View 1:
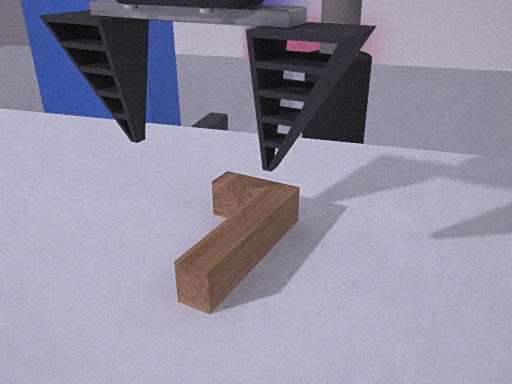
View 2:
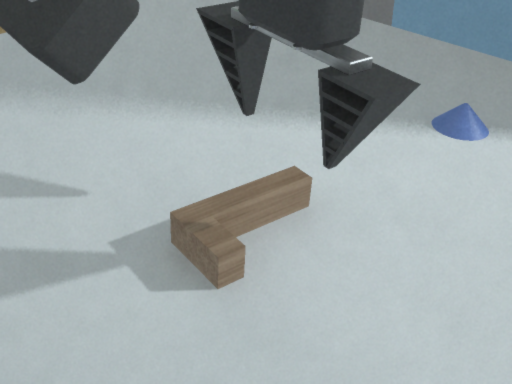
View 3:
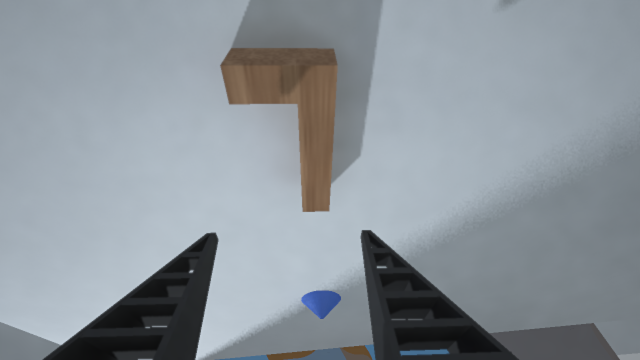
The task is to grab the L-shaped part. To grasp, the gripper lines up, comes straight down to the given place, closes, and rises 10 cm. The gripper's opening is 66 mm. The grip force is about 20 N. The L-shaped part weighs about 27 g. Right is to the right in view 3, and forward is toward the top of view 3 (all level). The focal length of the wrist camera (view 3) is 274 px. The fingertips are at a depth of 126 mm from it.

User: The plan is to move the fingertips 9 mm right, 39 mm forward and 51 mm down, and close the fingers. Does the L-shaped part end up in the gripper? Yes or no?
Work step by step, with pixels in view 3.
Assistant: Open fingertips: (241, 103) and (373, 103)
Their height above the table: 9 mm
Way in: clear.
The fingers overlap it by 13 mm from their tips.
Width at the pads: 16 mm
Once gripped, the pads press on it head-on.
Weight: about 27 g
Center of mass: (304, 127), 14 mm horizontally from the middle of where it's gripped
The pads can hold that.
Answer: Yes

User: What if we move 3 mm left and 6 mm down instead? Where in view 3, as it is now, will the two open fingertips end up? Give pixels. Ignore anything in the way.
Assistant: (213, 226) and (352, 223)

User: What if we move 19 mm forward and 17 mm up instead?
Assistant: (192, 244) and (372, 241)

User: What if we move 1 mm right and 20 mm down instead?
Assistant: (229, 203) and (357, 201)

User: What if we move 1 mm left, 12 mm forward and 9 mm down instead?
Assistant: (213, 204) and (360, 201)
